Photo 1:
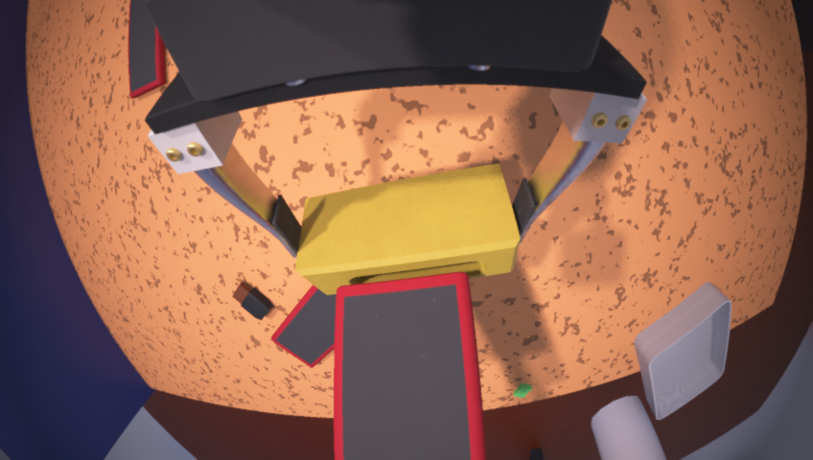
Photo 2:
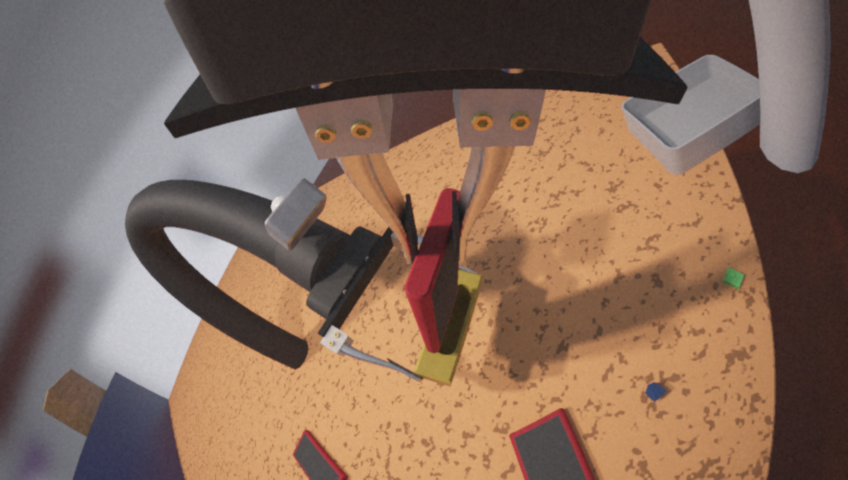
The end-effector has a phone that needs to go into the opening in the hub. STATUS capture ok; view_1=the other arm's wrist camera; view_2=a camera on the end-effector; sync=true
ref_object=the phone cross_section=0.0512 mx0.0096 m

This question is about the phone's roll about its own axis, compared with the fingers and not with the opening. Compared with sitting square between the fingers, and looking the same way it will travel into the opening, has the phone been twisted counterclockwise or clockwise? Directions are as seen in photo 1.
clockwise

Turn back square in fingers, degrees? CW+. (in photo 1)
-20°

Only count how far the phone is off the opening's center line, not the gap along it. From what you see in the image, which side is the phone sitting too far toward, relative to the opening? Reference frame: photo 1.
The left

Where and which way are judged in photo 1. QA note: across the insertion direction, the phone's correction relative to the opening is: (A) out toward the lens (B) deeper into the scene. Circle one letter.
B
